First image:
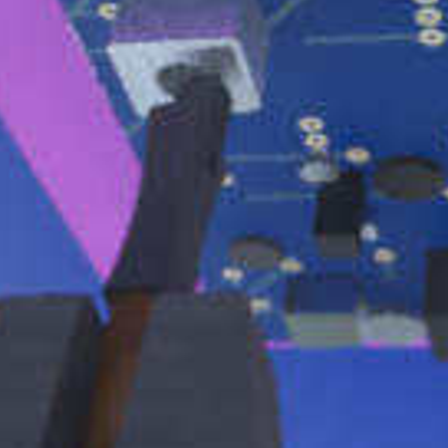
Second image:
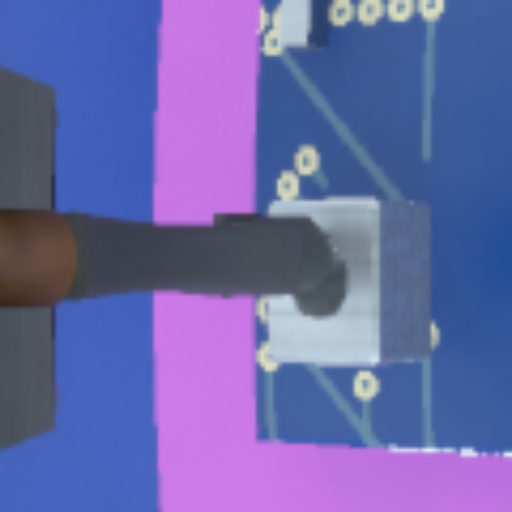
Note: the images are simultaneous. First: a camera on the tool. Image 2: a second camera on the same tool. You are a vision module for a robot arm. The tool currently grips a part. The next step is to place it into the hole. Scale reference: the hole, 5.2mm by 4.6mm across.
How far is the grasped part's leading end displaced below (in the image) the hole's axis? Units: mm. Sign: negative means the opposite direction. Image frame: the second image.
-1.5

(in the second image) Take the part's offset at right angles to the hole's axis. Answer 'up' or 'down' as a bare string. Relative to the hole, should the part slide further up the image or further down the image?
down

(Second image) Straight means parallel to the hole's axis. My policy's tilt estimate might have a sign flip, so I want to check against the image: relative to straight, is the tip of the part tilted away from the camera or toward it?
The tip is tilted toward the camera.

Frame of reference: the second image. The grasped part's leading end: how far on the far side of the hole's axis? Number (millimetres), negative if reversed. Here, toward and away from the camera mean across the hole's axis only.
-0.3

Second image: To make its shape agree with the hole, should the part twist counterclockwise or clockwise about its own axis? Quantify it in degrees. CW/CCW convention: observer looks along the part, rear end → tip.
Clockwise, 2 degrees
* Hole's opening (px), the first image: (184, 82)
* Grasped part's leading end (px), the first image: (202, 87)
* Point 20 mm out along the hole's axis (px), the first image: (146, 313)
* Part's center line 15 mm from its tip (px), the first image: (166, 239)
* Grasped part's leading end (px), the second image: (319, 258)
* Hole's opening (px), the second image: (318, 281)
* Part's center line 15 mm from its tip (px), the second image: (141, 258)
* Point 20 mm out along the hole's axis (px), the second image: (108, 284)
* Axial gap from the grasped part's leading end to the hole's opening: 0.3 mm
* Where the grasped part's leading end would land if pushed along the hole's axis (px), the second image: (322, 258)
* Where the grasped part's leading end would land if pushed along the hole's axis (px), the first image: (203, 83)

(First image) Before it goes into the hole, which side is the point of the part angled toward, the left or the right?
It's angled toward the right.

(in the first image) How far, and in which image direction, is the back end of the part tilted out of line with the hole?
3° to the left
